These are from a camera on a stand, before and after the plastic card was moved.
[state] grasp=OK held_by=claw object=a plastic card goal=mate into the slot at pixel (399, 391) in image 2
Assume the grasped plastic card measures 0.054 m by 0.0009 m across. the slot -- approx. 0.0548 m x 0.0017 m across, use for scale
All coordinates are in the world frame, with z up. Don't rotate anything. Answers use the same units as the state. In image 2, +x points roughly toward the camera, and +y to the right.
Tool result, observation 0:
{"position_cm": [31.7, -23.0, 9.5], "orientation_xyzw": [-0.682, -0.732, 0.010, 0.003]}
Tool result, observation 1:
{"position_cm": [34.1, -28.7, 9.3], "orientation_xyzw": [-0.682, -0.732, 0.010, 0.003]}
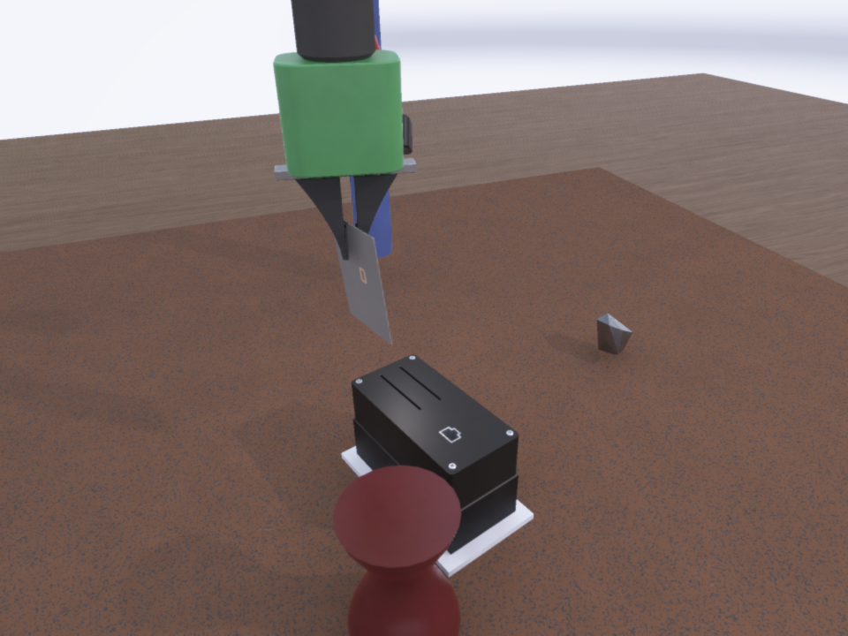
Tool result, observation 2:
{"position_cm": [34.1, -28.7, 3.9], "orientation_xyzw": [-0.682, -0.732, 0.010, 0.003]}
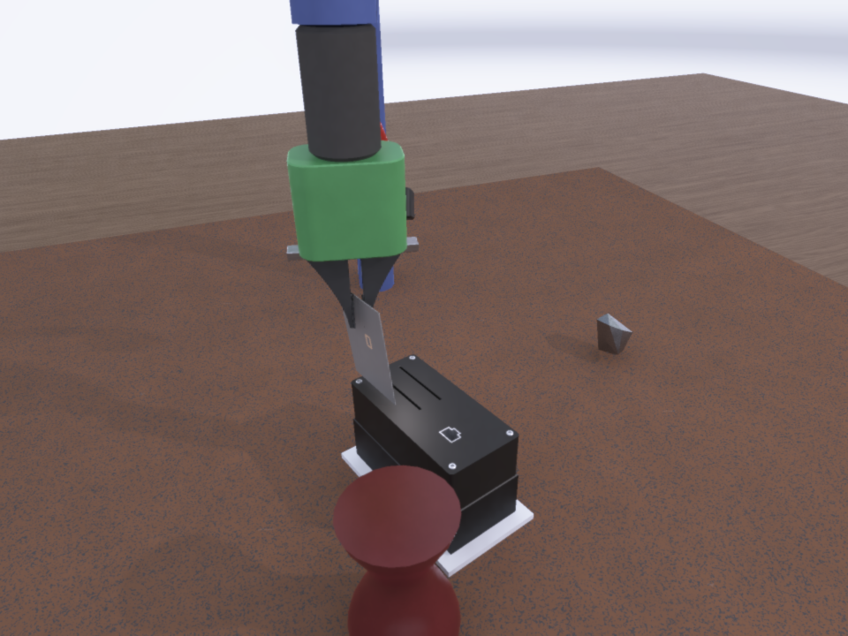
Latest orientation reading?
[-0.682, -0.732, 0.010, 0.003]
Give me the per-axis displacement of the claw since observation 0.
[2.4, -5.7, -5.6]
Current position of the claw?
[34.1, -28.7, 3.9]
